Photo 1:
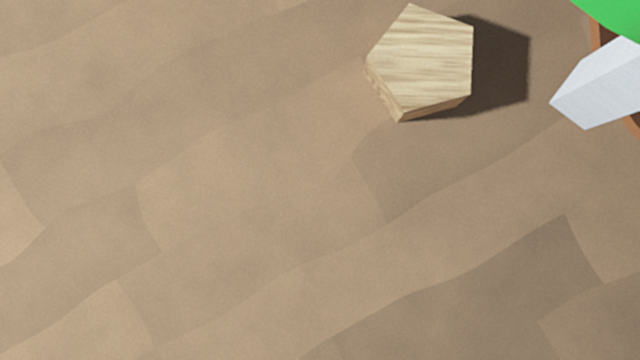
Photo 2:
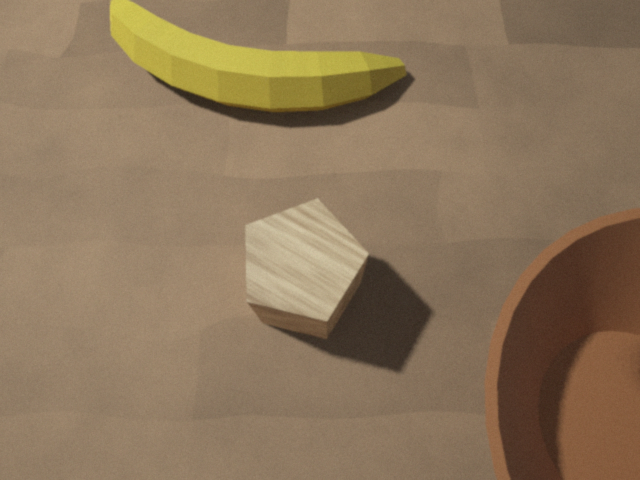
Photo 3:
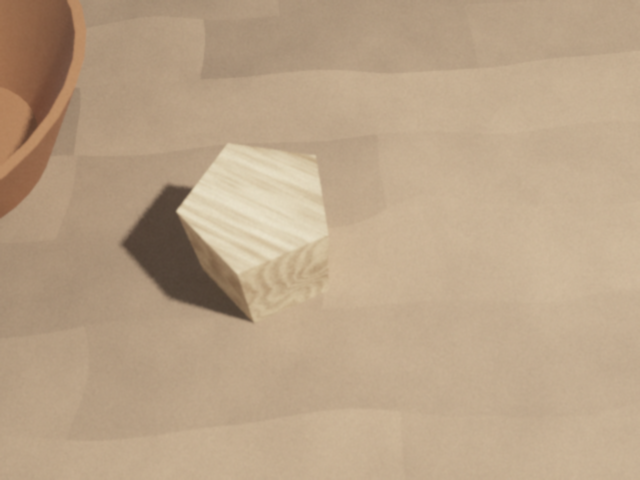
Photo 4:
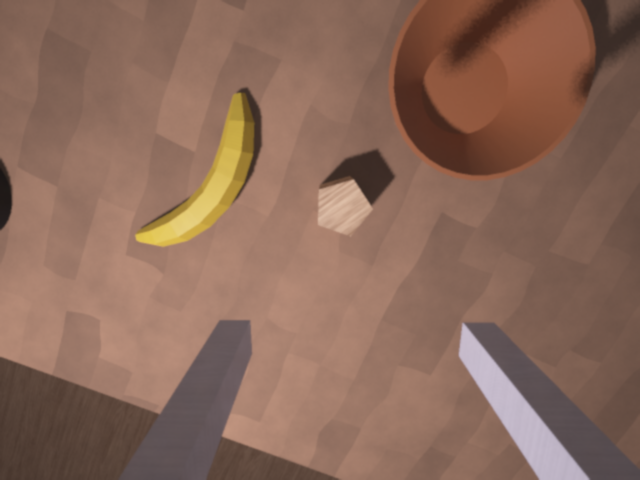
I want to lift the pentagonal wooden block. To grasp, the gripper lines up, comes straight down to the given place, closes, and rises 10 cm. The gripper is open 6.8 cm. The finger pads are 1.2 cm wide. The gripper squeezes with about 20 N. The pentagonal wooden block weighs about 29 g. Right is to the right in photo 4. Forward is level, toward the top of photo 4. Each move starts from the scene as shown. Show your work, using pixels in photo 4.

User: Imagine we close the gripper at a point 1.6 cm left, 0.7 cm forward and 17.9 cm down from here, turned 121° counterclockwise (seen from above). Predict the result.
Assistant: Open fingertips: (297, 180) and (339, 249)
Their height above the table: 1.3 cm
Way in: clear.
The fingers overlap it by 2.6 cm from their tips.
They meet a corner or a slope.
That's too steep for friction to hold.
Answer: It slips out as the fingers close.

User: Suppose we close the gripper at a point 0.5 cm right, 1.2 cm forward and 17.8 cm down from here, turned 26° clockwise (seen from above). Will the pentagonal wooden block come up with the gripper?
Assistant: Open fingertips: (307, 192) and (380, 228)
Their height above the table: 1.4 cm
Way in: clear.
The fingers overlap it by 2.5 cm from their tips.
Width at the pads: 3.8 cm
Once gripped, the pads press on it about 20° from head-on.
Weight: about 29 g
Center of mass: (341, 204), 0.4 cm horizontally from the middle of where it's gripped
The pads can hold that.
Answer: Yes
